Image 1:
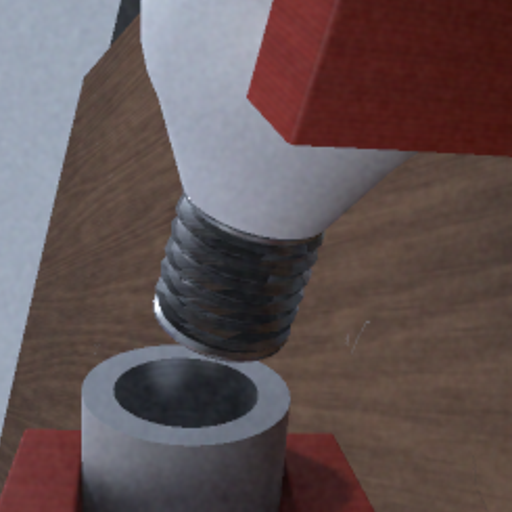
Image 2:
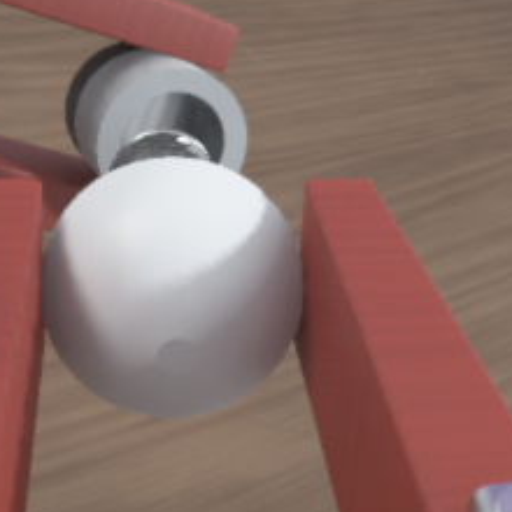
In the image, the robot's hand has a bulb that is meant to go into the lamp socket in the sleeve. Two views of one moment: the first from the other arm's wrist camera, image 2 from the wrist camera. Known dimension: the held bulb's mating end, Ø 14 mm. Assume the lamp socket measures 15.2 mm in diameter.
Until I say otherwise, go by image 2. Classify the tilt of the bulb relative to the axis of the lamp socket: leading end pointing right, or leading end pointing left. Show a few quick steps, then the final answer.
Leading end at (161, 175)
30 mm back along its center line: (171, 284)
If it were straight, that would be at (238, 252)
The difference has a component of 64.1 px left
At about 8.97 px/mm, that's 64.1 / 8.97 = 7.1 mm
Its rear end leans asin(7.1 / 30) = 14° that way, so its leading end points right
So: right
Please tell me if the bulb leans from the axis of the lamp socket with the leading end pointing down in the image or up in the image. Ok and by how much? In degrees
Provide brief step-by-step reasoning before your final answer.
Leading end at (161, 175)
30 mm back along its center line: (171, 284)
If it were straight, that would be at (238, 252)
The difference has a component of 28.1 px down in the image
At about 8.66 px/mm, that's 28.1 / 8.66 = 3.2 mm
Its rear end leans asin(3.2 / 30) = 6° that way, so its leading end points up in the image
So: up, 6°
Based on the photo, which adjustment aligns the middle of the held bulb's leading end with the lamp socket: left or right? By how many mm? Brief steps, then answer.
Leading end at (161, 175), lamp socket at (173, 144)
Gap along the axis ≈ 9.7 mm
Pushed straight in, it lands at (142, 155)
Its miss has a component of 30.6 px left
Scale that way ≈ 6.95 px/mm
Offset = 30.6 / 6.95 = 4.4 mm
So: right, 4.4 mm
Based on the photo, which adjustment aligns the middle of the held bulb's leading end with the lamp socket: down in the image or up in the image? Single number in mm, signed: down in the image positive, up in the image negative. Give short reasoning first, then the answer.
Leading end at (161, 175), lamp socket at (173, 144)
Gap along the axis ≈ 9.7 mm
Pushed straight in, it lands at (142, 155)
Its miss has a component of 9.2 px down in the image
Scale that way ≈ 6.92 px/mm
Offset = 9.2 / 6.92 = 1.3 mm
So: -1.3
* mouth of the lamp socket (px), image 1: (186, 390)
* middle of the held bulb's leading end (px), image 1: (219, 321)
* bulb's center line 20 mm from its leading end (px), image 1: (274, 138)
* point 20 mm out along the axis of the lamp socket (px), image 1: (193, 207)
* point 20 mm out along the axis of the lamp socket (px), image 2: (219, 185)
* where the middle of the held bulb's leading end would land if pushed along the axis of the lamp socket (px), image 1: (214, 408)
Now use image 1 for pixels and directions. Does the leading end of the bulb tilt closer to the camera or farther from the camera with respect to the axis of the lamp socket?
farther
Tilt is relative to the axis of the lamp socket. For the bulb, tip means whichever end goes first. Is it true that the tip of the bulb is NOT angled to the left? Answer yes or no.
no
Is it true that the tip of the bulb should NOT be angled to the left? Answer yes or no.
yes
